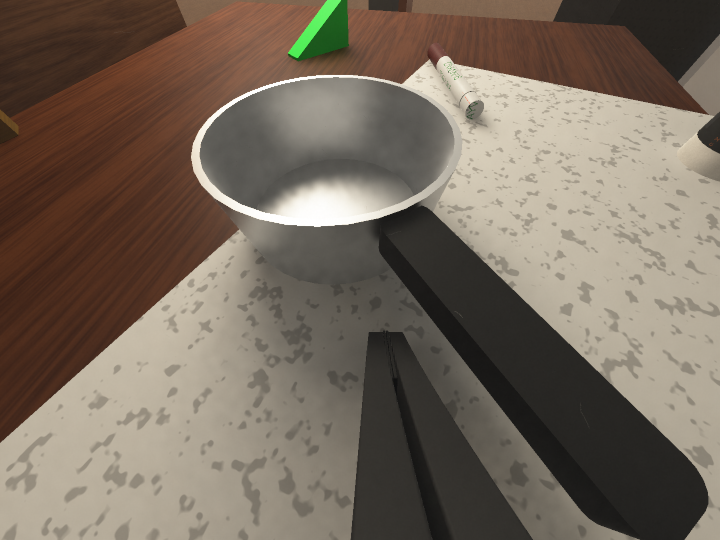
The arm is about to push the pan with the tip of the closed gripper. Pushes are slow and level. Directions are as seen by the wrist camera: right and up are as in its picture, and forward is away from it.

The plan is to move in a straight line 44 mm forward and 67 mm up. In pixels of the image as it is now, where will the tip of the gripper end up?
(378, 209)

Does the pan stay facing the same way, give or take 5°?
No.

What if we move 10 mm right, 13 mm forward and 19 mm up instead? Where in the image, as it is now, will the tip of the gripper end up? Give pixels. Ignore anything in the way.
(403, 294)
